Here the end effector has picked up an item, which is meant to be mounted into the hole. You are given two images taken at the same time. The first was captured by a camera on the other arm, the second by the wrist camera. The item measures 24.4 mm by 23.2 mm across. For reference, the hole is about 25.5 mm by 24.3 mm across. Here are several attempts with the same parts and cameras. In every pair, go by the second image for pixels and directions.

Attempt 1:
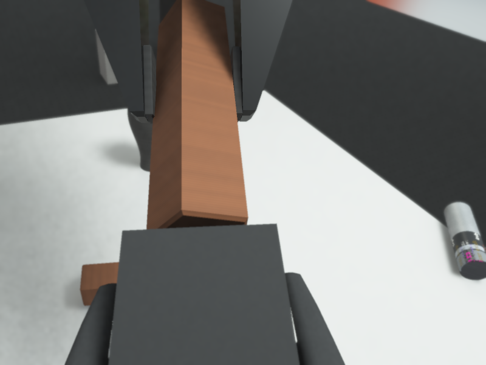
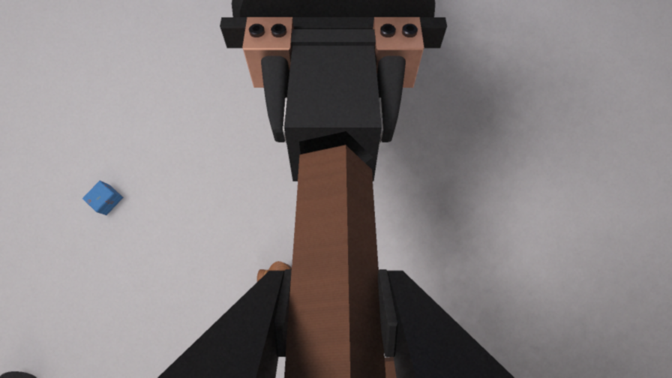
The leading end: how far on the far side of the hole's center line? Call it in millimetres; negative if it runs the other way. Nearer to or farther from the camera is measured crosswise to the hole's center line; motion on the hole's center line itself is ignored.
0.0
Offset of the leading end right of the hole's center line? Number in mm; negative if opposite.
0.0
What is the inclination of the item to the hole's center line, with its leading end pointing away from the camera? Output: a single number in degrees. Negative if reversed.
0
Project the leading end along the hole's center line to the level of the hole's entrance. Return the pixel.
(333,157)

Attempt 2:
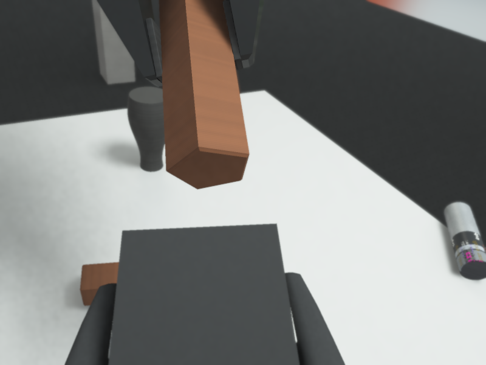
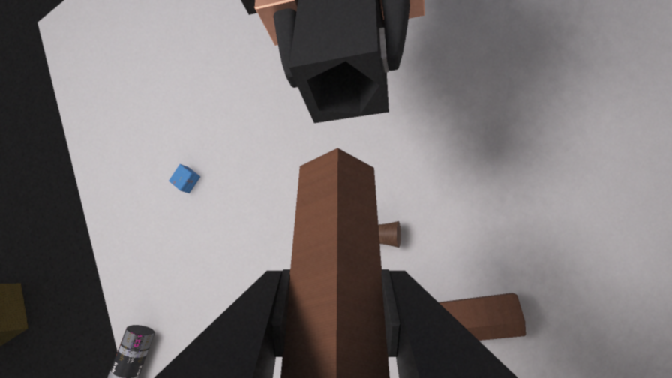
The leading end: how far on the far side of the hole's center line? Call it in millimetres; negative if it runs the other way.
8.7
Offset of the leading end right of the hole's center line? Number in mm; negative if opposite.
-1.1
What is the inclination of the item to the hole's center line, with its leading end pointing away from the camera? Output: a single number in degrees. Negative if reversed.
7
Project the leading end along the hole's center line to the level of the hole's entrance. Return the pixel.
(338,108)
